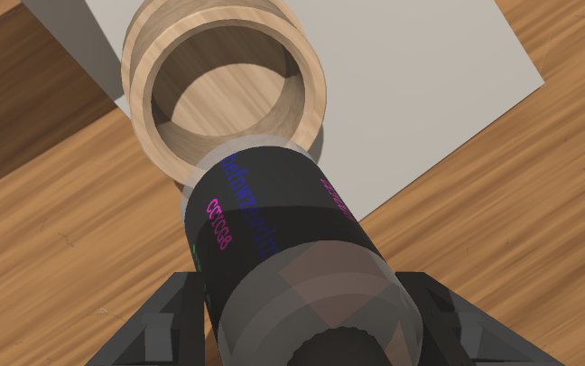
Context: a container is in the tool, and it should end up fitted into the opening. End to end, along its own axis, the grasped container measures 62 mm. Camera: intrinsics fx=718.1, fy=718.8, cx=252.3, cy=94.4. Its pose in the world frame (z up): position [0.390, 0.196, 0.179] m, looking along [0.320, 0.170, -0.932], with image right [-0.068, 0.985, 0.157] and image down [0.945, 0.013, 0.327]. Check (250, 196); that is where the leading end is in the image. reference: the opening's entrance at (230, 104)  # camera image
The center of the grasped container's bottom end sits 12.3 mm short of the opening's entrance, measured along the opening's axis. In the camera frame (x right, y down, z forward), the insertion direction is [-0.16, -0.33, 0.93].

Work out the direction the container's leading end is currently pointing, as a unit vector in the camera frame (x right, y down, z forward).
[-0.24, -0.36, 0.90]

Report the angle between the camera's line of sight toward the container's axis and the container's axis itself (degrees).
32°

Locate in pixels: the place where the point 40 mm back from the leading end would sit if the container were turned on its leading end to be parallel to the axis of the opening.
(291, 317)

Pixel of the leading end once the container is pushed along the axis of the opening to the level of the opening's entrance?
(242, 170)

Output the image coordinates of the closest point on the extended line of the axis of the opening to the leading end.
(238, 125)

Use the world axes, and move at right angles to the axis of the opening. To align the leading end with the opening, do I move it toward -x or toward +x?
-x

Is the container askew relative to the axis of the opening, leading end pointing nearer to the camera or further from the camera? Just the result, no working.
nearer

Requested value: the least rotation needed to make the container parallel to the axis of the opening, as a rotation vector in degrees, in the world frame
[5, -2, 0]

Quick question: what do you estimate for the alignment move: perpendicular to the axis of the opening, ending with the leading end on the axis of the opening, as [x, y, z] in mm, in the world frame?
[-15.2, -3.4, 0.0]

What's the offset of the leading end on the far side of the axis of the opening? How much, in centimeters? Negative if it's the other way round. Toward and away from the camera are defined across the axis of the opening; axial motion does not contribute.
1.54

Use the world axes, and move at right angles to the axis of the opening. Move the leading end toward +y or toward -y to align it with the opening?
-y

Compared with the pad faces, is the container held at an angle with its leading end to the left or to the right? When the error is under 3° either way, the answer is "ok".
left
